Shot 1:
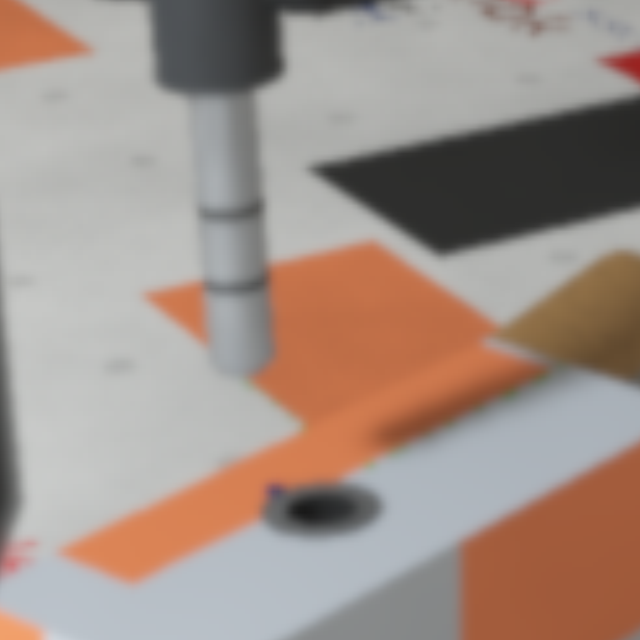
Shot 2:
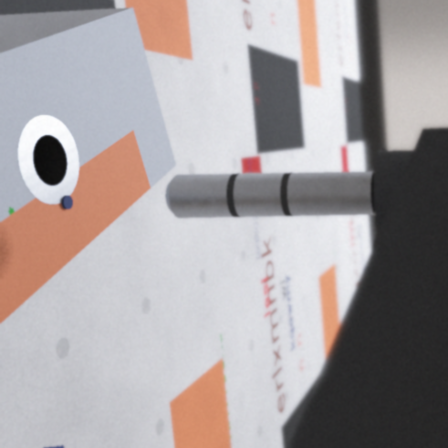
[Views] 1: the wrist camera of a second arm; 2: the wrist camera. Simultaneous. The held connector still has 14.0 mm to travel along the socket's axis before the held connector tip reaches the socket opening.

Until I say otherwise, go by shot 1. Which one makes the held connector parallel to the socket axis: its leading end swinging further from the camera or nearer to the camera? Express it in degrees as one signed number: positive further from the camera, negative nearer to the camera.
1
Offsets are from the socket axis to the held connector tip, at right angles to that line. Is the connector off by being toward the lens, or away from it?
Away from the lens, 3 mm.
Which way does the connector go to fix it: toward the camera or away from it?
Toward the camera, 3 mm.
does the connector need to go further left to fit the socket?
no
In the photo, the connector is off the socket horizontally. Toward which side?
The left side
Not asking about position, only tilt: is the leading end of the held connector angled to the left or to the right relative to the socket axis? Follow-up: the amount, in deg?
2° right
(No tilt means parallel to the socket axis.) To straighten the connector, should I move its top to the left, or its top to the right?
Top to the right
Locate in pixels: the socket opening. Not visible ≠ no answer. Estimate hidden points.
[321, 509]
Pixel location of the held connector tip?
[243, 367]
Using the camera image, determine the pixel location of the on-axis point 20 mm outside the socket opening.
[316, 320]
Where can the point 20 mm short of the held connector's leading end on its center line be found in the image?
[228, 174]
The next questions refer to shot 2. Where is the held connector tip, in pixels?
[172, 196]
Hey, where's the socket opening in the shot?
[50, 160]
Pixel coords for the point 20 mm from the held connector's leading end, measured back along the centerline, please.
[311, 194]
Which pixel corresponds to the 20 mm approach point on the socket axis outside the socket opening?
[193, 153]
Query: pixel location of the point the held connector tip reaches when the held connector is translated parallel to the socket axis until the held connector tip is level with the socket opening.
[78, 200]
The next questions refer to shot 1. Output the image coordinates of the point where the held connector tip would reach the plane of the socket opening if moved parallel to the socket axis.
[248, 498]
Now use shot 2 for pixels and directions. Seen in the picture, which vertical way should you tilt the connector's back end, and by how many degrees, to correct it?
Up, 2°
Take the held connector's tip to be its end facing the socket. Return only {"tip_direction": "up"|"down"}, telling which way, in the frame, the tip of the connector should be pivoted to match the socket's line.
{"tip_direction": "down"}
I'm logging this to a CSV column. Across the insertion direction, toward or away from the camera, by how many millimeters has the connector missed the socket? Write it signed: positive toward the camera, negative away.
-5
